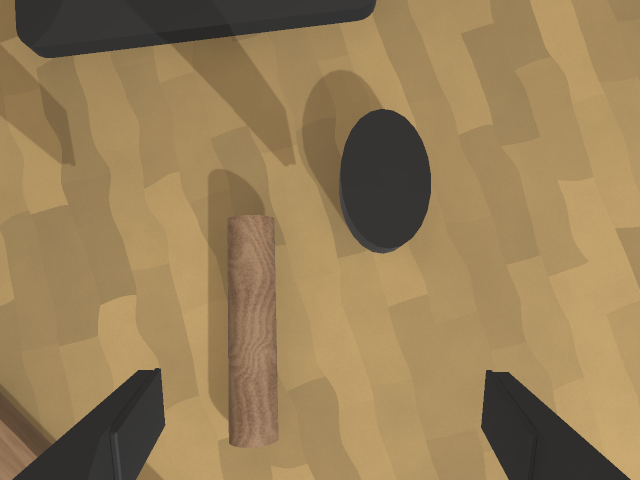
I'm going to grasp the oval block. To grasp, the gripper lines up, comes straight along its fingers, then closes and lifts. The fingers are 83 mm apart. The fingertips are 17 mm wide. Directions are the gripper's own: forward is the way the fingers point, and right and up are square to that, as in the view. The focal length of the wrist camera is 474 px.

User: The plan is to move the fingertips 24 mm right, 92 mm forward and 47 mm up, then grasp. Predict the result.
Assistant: It's held firmly, and lifts cleanly.

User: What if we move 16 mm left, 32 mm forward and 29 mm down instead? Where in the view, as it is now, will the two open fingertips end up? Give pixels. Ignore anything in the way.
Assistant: [153, 421] and [397, 423]

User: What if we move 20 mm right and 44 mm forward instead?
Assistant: [260, 328] and [497, 329]

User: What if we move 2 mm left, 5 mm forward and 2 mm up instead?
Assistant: [163, 380] and [471, 382]

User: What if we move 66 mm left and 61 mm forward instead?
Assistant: [44, 310] and [259, 311]

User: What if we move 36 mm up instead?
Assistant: [153, 265] and [494, 266]

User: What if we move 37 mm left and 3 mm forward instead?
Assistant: [27, 390] and [338, 392]
